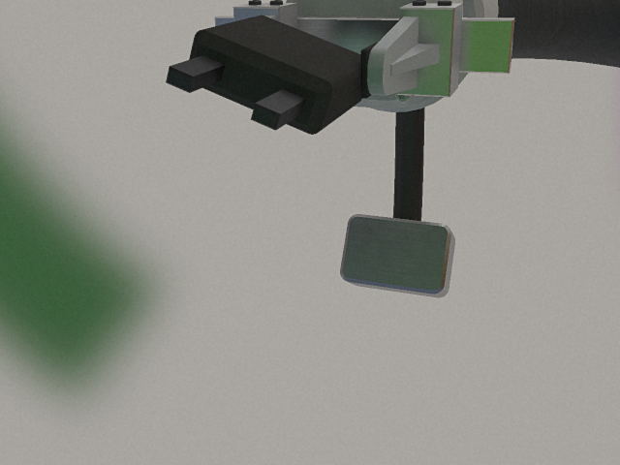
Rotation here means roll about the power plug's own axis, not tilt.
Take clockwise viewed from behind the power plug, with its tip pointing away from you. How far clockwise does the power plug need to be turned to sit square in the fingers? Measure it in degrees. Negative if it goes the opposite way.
19
